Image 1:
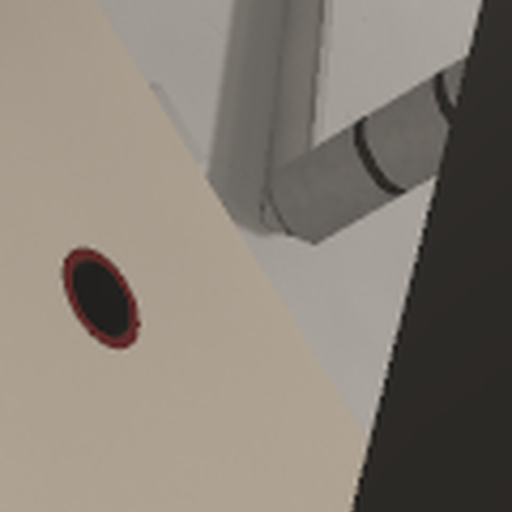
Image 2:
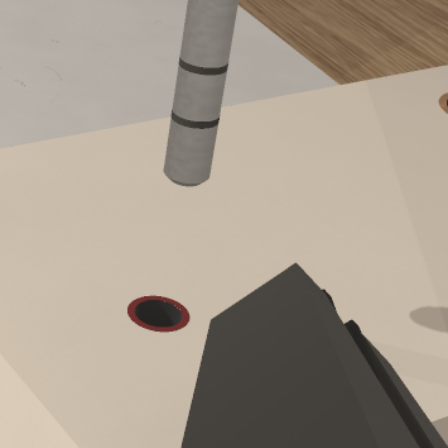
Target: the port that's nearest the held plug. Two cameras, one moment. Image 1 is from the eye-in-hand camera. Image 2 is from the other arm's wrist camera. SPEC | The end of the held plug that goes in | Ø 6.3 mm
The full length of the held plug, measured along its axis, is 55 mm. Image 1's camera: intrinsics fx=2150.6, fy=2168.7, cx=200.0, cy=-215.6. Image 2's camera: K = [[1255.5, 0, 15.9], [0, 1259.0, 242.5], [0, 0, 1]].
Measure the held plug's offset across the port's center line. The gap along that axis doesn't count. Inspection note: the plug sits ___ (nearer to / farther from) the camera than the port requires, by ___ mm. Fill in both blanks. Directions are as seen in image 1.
Nearer to, 2.8 mm
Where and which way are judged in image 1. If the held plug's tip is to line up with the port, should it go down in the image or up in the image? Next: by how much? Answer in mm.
up, 2.2 mm
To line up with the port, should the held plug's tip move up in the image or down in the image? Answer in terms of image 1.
up
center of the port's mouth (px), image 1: (101, 298)
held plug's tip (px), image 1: (289, 211)
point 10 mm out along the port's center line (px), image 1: (191, 240)
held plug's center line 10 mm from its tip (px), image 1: (391, 151)
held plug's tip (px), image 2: (185, 179)
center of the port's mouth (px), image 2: (158, 313)
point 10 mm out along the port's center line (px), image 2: (167, 254)
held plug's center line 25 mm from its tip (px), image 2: (212, 3)
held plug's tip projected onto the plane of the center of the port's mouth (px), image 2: (166, 301)
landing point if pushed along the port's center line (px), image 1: (99, 331)
